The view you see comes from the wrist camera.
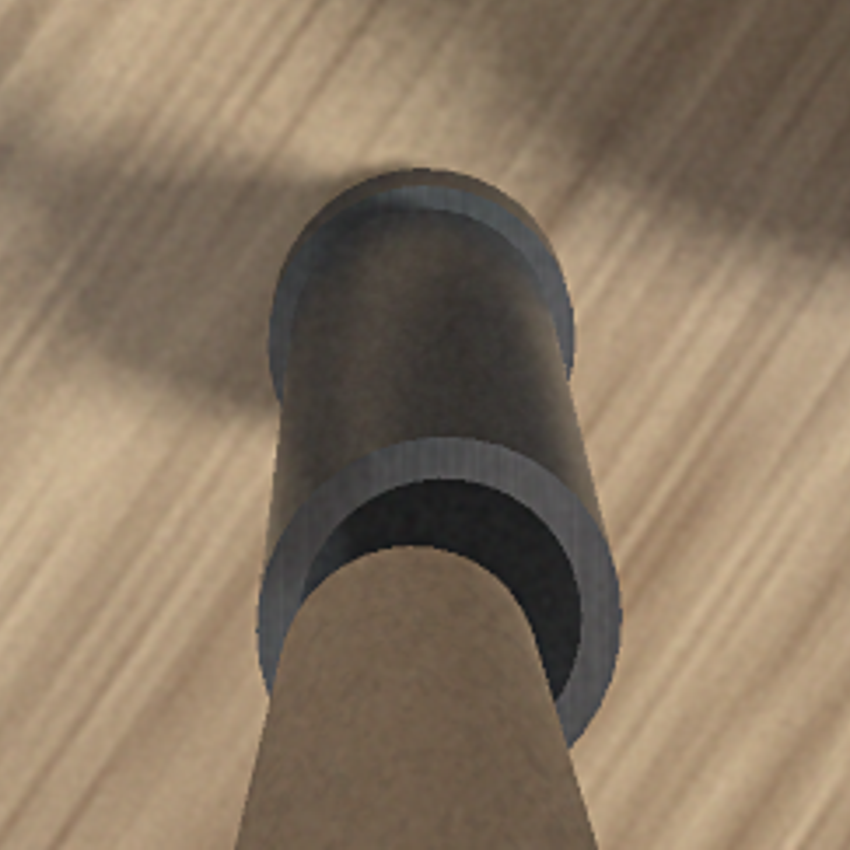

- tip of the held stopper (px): [408, 679]
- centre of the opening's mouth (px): [440, 622]
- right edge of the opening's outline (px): [581, 611]
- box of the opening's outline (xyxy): [298, 479, 580, 767]
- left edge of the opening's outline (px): [297, 634]
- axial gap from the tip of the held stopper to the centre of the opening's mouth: 14.4 mm
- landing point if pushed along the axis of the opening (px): [403, 503]

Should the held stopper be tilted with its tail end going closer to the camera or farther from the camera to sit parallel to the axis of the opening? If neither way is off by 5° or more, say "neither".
neither

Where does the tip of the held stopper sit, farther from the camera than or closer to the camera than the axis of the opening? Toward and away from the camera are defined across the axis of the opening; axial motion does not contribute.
closer

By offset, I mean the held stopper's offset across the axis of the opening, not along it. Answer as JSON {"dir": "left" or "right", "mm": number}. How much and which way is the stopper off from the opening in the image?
{"dir": "left", "mm": 2.0}

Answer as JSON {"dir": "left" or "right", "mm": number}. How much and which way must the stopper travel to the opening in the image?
{"dir": "right", "mm": 2.0}
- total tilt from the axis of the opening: 0°
